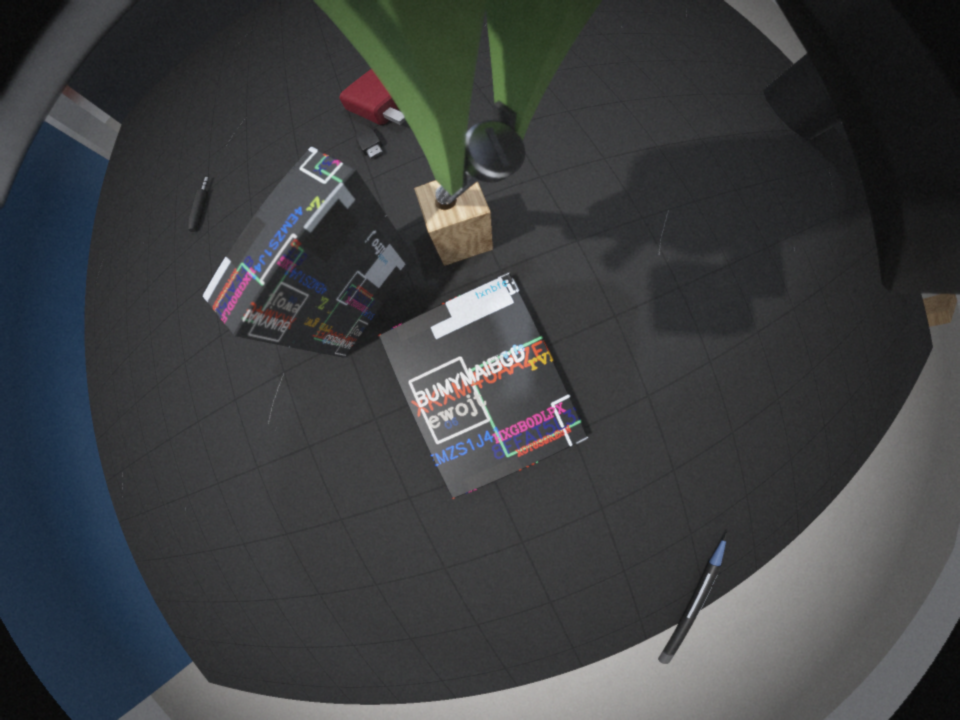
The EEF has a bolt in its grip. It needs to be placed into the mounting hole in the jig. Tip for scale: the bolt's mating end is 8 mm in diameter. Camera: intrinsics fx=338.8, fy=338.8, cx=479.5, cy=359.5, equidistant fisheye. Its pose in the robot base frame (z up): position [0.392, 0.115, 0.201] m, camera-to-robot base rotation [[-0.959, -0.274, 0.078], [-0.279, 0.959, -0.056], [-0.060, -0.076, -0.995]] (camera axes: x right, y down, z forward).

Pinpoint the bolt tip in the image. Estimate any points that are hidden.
(444, 195)
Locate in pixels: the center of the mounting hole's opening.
(445, 201)
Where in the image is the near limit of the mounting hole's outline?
(448, 209)
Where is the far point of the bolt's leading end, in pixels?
(443, 185)
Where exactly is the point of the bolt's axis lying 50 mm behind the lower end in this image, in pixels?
(488, 154)
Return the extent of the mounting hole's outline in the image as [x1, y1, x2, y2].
[435, 192, 456, 210]
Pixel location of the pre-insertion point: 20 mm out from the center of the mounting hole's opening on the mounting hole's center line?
(437, 172)
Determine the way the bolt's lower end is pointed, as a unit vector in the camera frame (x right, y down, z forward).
[-0.31, -0.25, 0.92]
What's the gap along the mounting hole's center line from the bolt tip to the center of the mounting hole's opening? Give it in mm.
4.2 mm
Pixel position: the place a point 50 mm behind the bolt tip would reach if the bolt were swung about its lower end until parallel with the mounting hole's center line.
(416, 102)
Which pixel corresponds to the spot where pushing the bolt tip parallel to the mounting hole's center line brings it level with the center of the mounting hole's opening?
(446, 200)
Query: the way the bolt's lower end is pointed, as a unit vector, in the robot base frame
[0.44, -0.20, -0.88]
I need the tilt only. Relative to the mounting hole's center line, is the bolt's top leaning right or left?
right
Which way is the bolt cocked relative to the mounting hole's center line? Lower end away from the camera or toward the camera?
away
